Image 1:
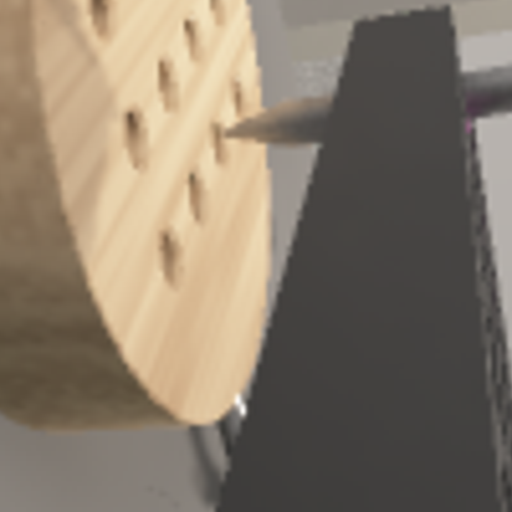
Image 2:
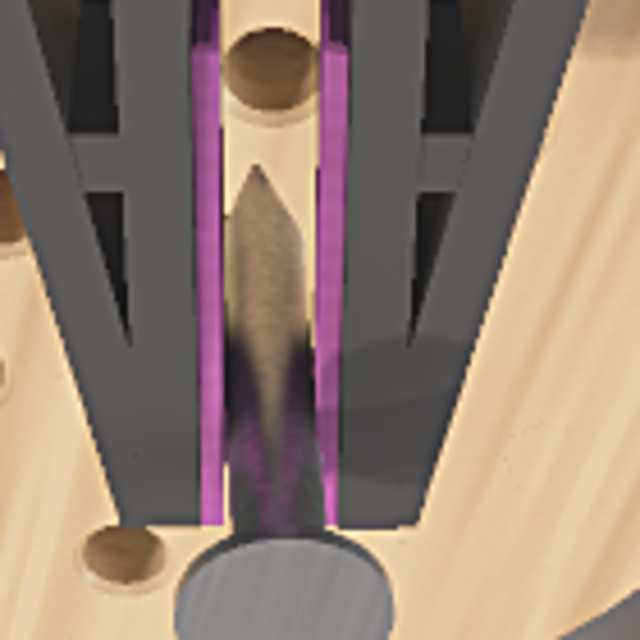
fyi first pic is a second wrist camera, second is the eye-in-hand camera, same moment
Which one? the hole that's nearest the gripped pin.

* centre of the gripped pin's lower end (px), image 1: (222, 133)
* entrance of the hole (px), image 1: (137, 138)
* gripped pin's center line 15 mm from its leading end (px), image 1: (364, 112)
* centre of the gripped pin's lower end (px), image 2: (255, 169)
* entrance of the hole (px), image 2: (272, 76)
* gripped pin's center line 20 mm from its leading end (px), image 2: (269, 389)
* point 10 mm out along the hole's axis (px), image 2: (272, 176)
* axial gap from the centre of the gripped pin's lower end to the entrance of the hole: 0.0089 m
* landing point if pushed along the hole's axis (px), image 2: (256, 81)
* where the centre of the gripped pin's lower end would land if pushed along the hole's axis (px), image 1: (140, 143)
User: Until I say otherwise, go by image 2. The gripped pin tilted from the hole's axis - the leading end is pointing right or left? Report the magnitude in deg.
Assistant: 2.4° left
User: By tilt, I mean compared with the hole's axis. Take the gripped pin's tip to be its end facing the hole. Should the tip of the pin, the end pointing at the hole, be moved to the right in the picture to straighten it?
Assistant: Yes
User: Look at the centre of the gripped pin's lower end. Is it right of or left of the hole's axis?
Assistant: left
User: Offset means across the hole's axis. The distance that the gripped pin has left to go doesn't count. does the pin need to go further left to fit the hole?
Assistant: no
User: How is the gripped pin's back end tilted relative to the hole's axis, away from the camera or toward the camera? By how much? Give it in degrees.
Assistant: 1.9° toward
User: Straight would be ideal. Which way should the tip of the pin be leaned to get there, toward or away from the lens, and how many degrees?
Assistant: Toward the lens, 1.9°
